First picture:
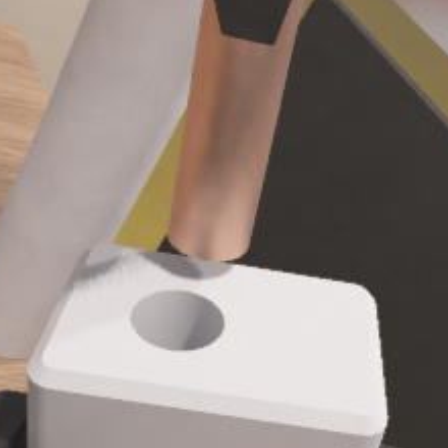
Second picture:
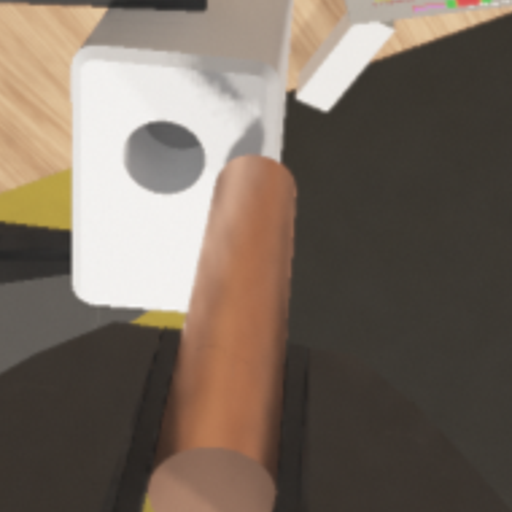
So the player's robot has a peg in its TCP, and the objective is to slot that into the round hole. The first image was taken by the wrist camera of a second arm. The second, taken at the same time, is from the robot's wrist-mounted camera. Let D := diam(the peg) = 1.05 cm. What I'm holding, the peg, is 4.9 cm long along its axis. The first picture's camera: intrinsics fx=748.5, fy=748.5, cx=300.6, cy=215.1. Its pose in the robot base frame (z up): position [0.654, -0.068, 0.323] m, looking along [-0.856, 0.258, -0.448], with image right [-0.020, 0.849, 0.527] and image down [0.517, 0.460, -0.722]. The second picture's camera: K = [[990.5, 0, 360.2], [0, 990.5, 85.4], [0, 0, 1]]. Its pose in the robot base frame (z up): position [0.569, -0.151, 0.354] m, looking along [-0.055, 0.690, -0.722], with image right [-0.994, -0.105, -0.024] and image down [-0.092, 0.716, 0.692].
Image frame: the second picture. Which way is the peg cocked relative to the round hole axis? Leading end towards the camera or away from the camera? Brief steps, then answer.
If it were straight, the peg would be seen about 29° from end-on
It's seen about 31° from end-on
Its back end leans 31 - 29 = 2° away from the camera, so its leading end points towards the camera
Answer: towards
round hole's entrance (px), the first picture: (178, 319)
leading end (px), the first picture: (208, 237)
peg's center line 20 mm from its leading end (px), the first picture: (235, 93)
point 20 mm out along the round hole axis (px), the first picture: (197, 169)
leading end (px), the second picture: (254, 190)
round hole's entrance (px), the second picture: (164, 158)
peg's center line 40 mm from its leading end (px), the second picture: (223, 416)
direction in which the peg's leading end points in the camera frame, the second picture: [-0.03, -0.42, 0.91]
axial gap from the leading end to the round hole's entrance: 3.8 mm
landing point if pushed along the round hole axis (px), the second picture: (257, 176)
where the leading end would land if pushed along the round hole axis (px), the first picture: (204, 261)
